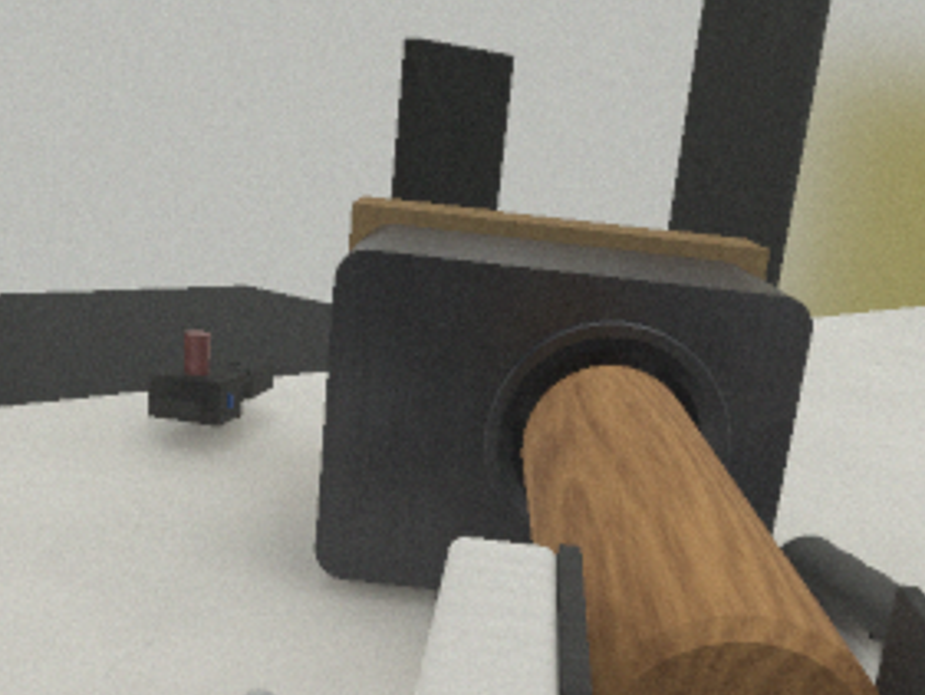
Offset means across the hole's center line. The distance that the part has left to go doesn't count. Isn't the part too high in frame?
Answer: Yes

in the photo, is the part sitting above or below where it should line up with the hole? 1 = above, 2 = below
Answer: 1

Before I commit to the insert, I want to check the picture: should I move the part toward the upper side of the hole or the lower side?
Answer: Move it toward the lower side in the picture.
